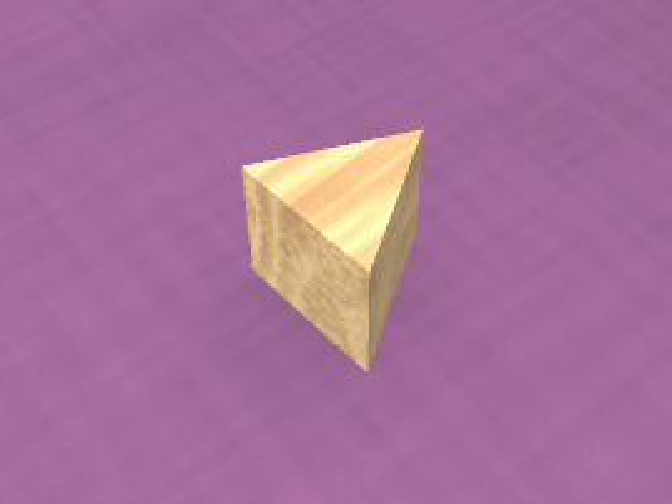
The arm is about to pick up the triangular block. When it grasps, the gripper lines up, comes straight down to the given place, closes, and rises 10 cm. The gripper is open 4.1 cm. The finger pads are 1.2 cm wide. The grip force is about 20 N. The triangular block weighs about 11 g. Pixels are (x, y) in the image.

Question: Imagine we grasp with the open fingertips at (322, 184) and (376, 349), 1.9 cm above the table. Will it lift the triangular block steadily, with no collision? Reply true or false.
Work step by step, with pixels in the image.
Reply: Way in: clear.
The fingers overlap it by 1.4 cm from their tips.
Width at the pads: 3.0 cm
Once gripped, the pads press on it head-on.
Weight: about 11 g
Center of mass: (345, 240), 0.5 cm horizontally from the middle of where it's gripped
The pads can hold that.
Answer: true
